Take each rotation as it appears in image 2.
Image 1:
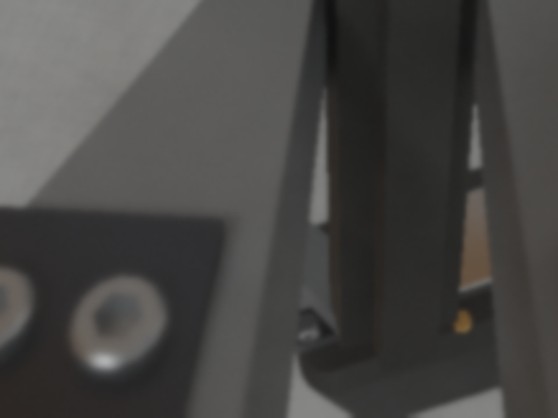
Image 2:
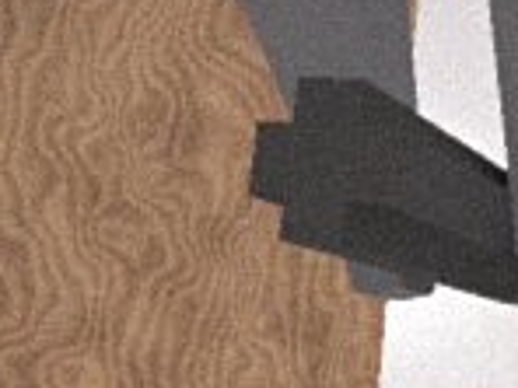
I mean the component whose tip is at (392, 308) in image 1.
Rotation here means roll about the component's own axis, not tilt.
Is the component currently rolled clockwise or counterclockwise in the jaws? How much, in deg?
clockwise, 17°
